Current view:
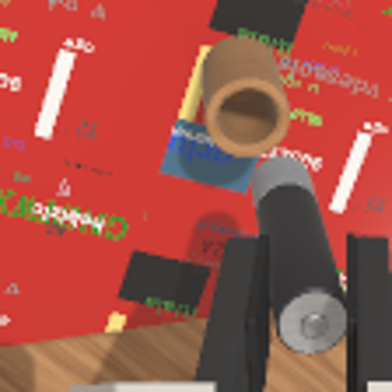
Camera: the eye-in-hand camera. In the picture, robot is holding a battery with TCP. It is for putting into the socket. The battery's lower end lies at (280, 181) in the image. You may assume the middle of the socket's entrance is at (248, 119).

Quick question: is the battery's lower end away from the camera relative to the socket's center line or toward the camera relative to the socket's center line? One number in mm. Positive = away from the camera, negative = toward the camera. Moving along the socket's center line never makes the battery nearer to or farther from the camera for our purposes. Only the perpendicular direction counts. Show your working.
Tip at (280, 181), socket at (248, 119)
Gap along the axis ≈ 21.4 mm
Pushed straight in, it lands at (269, 133)
Its miss has a component of 18.2 px away from the camera
Scale that way ≈ 4.7 px/mm
Offset = 18.2 / 4.7 = 3.9 mm
=> 3.9
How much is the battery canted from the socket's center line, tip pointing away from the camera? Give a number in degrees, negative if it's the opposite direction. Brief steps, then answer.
Tip at (280, 181)
30 mm back along its center line: (301, 270)
If it were straight, that would be at (301, 270)
The difference has a component of 0.1 px toward the camera
At about 5.81 px/mm, that's 0.1 / 5.81 = 0.0 mm
Its tail end leans asin(0.0 / 30) = 0° that way
=> 0
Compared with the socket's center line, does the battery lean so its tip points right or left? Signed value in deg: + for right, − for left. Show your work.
Tip at (280, 181)
30 mm back along its center line: (301, 270)
If it were straight, that would be at (301, 270)
The difference has a component of 0.1 px left
At about 6.7 px/mm, that's 0.1 / 6.7 = 0.0 mm
Its tail end leans asin(0.0 / 30) = 0° that way
=> 0
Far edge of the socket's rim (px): (254, 146)
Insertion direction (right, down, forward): [-0.17, -0.31, 0.94]
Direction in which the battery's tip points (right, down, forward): [-0.17, -0.31, 0.94]
